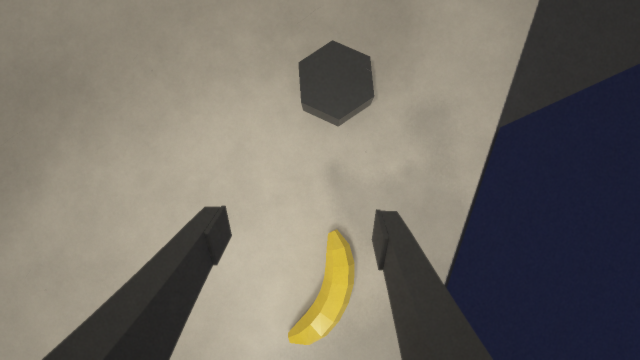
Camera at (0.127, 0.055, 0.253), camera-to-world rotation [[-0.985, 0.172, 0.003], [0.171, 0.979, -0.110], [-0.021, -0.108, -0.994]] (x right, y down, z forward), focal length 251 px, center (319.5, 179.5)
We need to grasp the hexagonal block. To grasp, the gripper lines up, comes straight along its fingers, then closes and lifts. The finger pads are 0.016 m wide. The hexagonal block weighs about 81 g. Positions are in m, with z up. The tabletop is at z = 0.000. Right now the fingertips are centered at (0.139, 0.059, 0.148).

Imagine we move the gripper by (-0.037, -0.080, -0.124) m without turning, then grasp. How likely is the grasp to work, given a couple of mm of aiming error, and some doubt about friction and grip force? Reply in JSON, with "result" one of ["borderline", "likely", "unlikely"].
{"result": "unlikely"}

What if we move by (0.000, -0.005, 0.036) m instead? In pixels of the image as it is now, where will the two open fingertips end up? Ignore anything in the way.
(177, 209) and (394, 214)

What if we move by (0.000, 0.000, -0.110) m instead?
(278, 213) and (348, 215)
